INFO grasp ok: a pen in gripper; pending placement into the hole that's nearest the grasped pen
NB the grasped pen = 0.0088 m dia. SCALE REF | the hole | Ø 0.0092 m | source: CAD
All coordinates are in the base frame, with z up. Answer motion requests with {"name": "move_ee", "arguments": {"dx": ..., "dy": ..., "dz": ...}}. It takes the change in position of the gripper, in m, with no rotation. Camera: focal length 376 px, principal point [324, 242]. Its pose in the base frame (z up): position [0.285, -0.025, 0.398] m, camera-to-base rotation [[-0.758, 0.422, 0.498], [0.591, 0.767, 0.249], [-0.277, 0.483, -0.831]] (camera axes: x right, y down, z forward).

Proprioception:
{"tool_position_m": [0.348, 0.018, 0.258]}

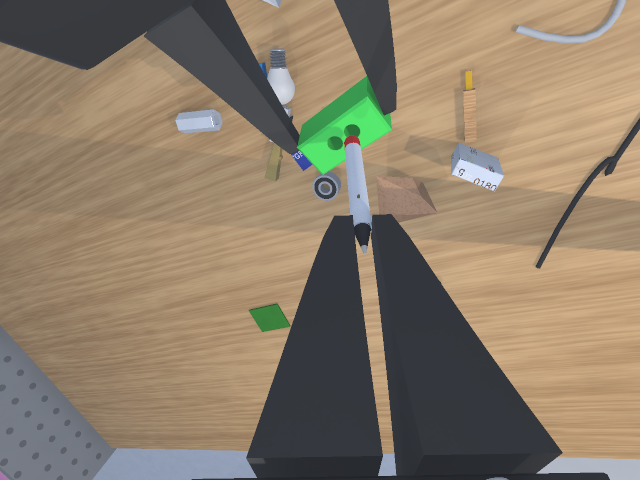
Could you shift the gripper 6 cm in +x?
{"name": "move_ee", "arguments": {"dx": 0.060, "dy": 0.000, "dz": 0.000}}
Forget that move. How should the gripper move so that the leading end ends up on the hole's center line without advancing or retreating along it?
{"name": "move_ee", "arguments": {"dx": 0.000, "dy": 0.000, "dz": 0.000}}
